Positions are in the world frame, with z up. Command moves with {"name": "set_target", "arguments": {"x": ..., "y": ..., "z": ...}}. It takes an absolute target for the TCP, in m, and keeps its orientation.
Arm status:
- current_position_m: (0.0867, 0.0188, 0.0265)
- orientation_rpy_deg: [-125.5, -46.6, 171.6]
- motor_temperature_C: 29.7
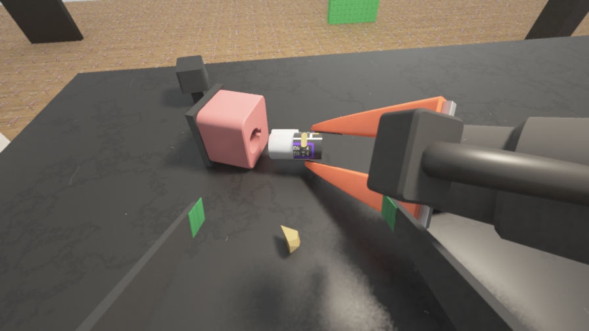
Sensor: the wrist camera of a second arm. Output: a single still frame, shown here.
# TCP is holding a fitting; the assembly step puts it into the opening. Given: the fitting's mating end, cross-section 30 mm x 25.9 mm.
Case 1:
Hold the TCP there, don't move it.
{"name": "set_target", "arguments": {"x": 0.0867, "y": 0.0188, "z": 0.0265}}
